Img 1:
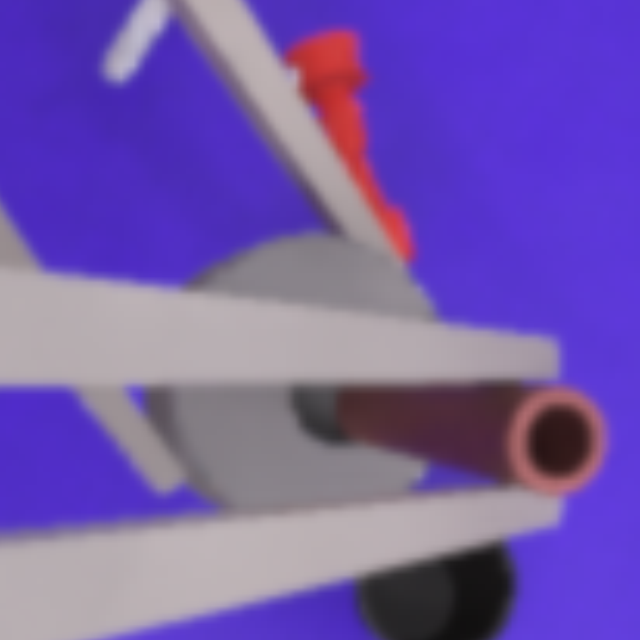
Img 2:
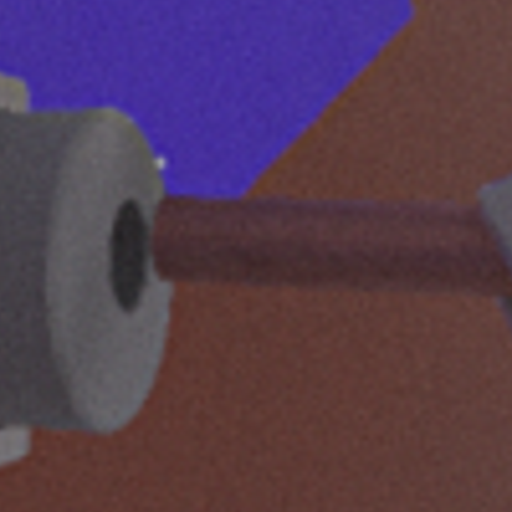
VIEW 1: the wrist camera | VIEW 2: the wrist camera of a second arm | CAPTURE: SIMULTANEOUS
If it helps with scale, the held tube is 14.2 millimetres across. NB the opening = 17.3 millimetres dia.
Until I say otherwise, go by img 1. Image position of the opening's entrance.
(340, 394)
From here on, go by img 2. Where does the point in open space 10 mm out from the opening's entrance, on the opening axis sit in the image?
(189, 257)
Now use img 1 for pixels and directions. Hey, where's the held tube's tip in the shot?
(374, 405)
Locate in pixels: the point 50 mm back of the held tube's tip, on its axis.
(491, 428)
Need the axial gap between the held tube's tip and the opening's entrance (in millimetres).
4.3 mm
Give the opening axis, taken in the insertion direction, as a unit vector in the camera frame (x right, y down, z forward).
[-0.46, 0.00, 0.89]
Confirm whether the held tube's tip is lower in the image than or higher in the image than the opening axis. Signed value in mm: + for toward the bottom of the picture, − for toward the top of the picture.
1.7
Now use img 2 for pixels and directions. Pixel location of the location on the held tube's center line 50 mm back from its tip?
(471, 250)
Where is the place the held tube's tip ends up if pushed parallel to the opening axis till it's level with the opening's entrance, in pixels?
(139, 238)
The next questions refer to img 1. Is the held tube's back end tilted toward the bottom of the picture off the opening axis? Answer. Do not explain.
Yes
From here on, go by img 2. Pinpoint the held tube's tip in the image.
(164, 238)
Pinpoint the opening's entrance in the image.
(130, 256)
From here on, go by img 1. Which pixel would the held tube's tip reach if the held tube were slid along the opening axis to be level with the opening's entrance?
(366, 404)
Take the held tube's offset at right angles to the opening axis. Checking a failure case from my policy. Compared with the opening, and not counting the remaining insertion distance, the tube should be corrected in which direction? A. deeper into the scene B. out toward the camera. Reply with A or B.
B
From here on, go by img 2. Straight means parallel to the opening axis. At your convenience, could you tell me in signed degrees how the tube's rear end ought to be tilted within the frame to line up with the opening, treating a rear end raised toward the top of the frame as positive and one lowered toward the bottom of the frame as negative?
+2°
